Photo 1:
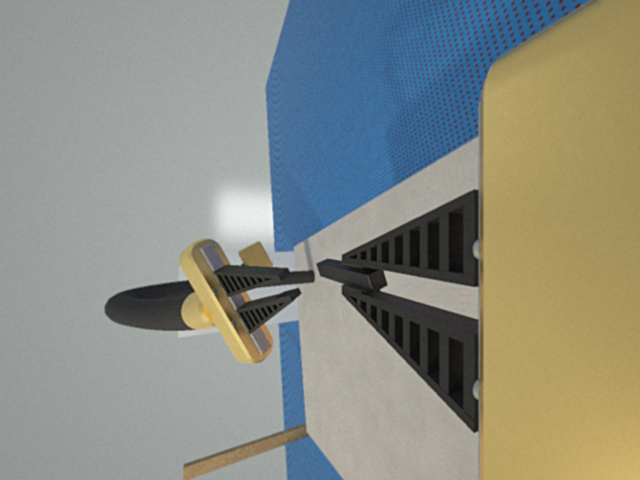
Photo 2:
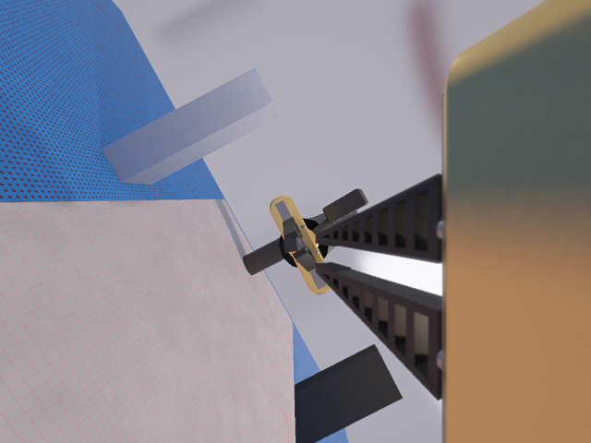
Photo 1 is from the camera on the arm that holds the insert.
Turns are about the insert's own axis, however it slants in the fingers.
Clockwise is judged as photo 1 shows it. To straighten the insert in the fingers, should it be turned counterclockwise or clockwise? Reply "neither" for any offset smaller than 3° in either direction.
clockwise
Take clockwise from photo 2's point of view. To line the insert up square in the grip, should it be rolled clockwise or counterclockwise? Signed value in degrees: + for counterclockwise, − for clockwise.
+20
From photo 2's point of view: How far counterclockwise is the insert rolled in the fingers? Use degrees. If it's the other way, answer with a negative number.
-20
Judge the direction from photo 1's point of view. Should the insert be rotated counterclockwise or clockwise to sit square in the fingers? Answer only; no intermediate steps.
clockwise
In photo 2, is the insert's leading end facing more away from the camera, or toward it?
toward
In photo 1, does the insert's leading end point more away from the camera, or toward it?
away
